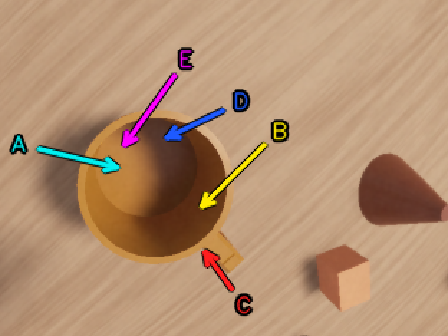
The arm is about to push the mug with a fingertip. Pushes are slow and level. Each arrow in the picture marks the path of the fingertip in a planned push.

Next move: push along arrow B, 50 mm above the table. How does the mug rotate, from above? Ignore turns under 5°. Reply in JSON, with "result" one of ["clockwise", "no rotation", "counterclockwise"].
{"result": "clockwise"}
